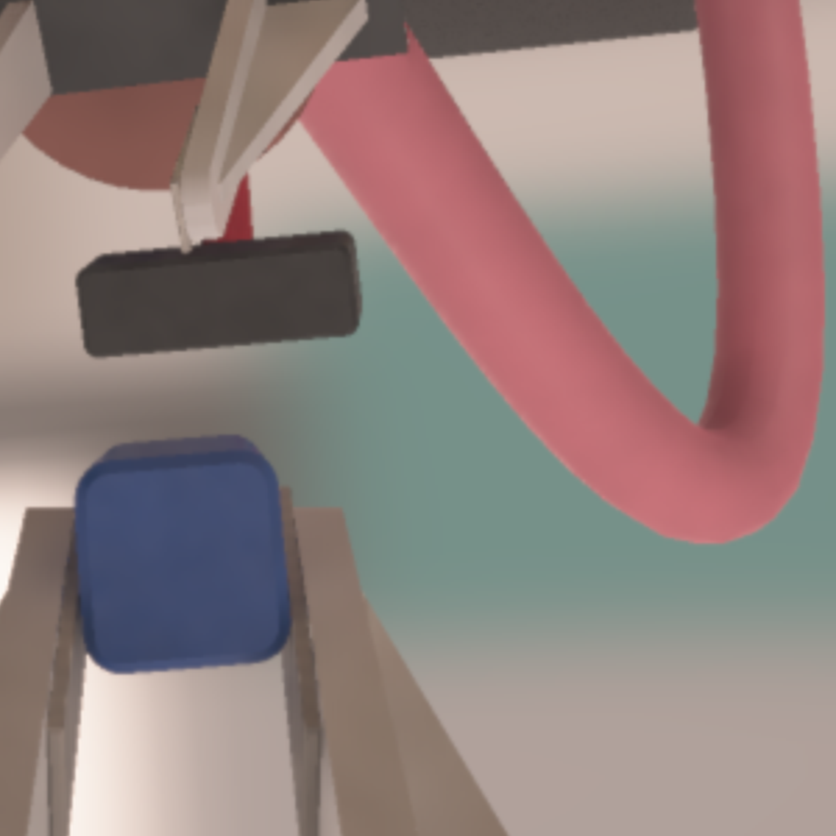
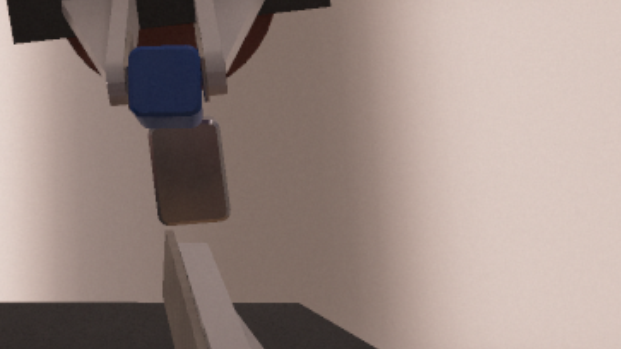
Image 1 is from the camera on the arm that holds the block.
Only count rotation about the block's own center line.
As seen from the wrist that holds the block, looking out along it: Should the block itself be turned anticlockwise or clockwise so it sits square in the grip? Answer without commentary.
clockwise
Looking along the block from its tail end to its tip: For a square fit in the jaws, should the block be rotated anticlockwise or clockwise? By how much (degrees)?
clockwise, 5 degrees
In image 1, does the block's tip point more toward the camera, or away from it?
away
